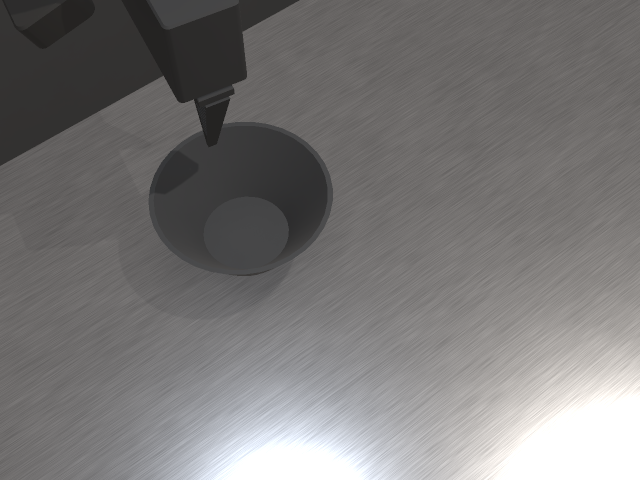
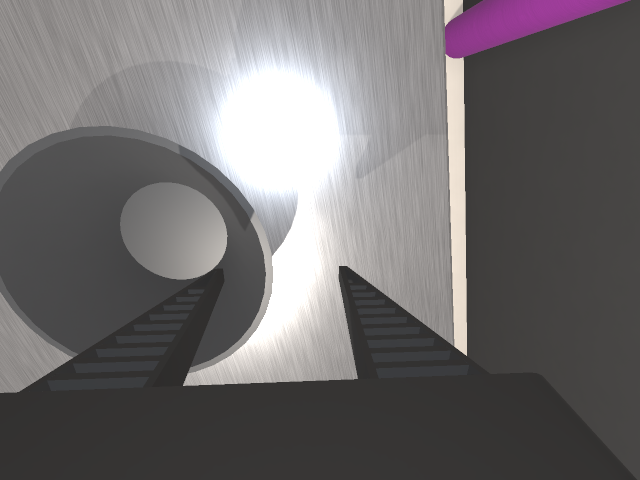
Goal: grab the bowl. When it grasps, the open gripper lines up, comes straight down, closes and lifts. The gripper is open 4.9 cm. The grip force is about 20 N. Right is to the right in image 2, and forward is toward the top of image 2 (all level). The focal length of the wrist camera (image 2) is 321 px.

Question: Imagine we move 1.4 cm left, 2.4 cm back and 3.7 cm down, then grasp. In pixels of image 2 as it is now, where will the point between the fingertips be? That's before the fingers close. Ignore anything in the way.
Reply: (262, 281)

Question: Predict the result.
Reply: It swings in the fingers, since they grip too far from its center of mass.

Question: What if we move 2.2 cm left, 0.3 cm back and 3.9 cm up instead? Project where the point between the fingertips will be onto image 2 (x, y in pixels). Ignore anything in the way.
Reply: (205, 341)

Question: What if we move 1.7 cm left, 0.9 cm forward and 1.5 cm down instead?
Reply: (245, 242)

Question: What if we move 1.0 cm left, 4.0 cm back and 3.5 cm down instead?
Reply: (270, 307)

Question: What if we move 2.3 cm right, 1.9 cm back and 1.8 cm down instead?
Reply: (331, 289)
